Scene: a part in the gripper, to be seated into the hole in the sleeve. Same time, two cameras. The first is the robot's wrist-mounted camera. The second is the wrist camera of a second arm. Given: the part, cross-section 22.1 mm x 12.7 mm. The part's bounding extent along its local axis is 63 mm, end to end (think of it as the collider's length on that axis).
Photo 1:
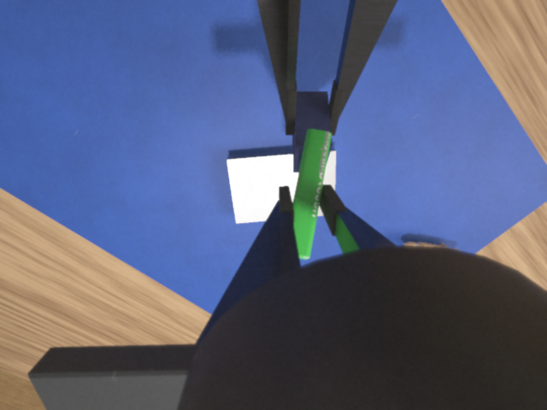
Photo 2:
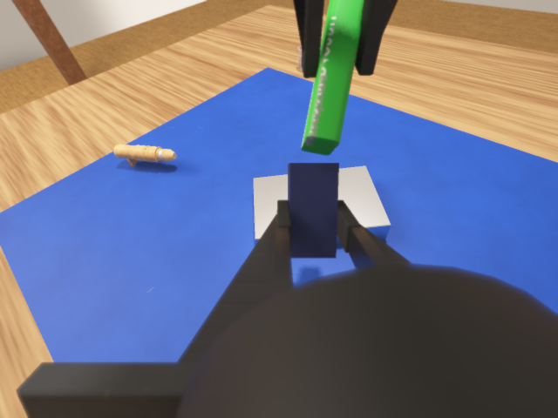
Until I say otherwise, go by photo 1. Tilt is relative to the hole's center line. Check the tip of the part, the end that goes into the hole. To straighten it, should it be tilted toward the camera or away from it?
Away from it

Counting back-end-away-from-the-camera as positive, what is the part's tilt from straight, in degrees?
9 degrees

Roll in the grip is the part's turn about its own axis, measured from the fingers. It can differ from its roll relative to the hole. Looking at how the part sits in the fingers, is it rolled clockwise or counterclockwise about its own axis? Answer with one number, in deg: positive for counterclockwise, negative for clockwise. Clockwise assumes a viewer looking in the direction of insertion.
2

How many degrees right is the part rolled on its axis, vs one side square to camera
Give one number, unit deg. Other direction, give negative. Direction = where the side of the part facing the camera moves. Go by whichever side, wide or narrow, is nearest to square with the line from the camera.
2

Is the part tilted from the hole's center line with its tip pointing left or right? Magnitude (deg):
Right, 12°

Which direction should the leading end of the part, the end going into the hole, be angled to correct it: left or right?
left

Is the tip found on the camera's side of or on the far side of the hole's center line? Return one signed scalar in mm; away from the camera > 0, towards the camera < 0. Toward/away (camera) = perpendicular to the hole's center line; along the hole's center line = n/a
-27
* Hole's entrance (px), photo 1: [310, 160]
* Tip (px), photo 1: [317, 140]
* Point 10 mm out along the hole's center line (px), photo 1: [311, 173]
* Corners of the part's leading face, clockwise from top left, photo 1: [307, 127], [332, 132], [325, 151], [304, 147]
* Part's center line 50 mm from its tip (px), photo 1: [300, 229]
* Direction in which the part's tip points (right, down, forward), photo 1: [0.21, -0.95, 0.23]
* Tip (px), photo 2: [318, 146]
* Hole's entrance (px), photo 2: [310, 163]
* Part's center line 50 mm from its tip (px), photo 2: [341, 26]
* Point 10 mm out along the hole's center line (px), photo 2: [310, 142]
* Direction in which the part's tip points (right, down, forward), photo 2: [-0.19, 0.98, -0.04]
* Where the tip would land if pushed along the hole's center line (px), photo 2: [318, 162]
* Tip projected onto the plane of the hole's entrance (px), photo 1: [316, 131]
